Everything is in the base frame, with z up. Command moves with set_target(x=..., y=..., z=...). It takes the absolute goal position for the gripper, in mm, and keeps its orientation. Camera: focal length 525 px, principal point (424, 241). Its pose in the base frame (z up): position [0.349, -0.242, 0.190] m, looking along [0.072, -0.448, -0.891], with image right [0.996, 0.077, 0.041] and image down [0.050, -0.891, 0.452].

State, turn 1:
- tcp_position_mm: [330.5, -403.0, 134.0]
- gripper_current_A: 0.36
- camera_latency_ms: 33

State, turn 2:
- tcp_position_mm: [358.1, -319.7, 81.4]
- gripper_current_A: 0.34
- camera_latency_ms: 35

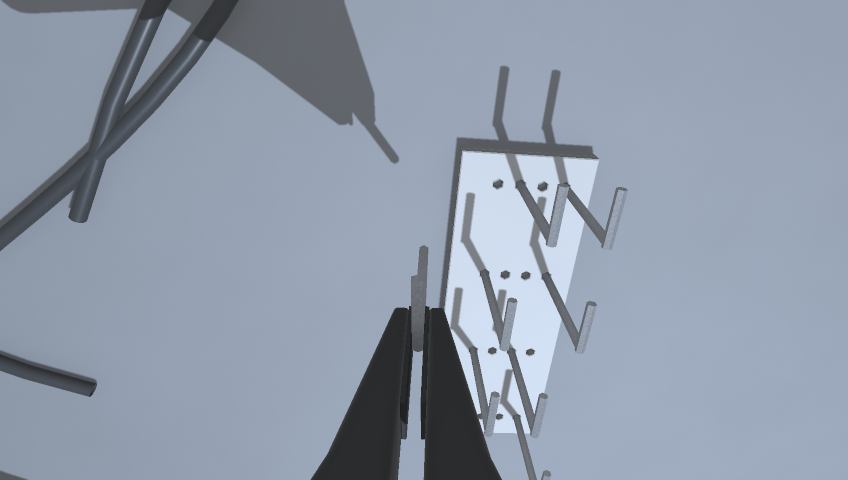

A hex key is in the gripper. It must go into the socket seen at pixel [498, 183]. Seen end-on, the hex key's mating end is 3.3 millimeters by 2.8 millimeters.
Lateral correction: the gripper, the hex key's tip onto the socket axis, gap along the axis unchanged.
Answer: set_target(x=386.2, y=-308.4, z=81.4)

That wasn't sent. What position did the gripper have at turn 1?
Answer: [330.5, -403.0, 134.0]

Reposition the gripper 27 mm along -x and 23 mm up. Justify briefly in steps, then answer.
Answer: Now at [358.1, -319.7, 81.4]
Move by [-27.0, 0.0, 23.0]
x: 358.1 - 27.0 = 331.1
y: -319.7 + 0.0 = -319.7
z: 81.4 + 23.0 = 104.4
Answer: set_target(x=331.1, y=-319.7, z=104.4)
